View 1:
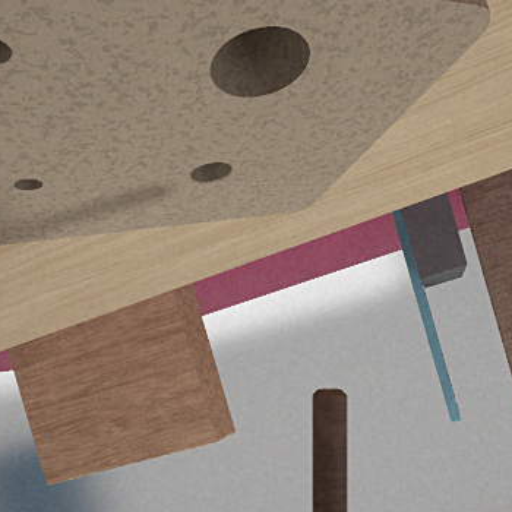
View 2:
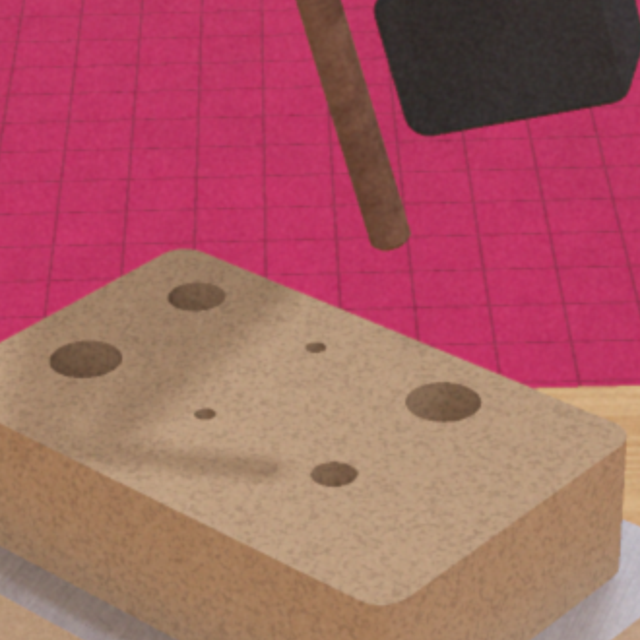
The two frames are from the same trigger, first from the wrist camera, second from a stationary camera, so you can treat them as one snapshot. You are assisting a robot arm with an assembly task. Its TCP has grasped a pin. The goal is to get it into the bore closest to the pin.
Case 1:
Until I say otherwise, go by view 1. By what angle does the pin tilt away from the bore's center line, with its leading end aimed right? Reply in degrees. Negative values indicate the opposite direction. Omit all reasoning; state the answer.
16
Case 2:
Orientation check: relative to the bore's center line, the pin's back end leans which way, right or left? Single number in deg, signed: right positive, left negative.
-16
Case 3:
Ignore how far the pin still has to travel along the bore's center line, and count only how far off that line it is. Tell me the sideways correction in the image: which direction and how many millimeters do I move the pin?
Left, 9.8 mm
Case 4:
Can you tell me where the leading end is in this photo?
(329, 389)
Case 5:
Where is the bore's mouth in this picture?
(211, 173)
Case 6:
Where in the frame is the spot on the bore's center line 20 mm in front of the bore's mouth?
(241, 278)
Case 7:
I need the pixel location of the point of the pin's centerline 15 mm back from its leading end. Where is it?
(329, 470)
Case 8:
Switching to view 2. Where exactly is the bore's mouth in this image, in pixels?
(333, 473)
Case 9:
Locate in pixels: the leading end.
(392, 244)
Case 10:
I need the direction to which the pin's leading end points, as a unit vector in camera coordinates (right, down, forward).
[0.30, 0.84, 0.45]
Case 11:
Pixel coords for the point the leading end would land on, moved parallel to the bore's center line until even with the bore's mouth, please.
(392, 480)
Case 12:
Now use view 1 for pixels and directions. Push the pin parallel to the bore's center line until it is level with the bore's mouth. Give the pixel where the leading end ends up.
(263, 159)
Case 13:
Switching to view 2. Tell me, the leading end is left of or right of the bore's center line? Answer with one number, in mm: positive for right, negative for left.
9.6
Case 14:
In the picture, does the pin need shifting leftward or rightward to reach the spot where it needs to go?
It needs shifting leftward.
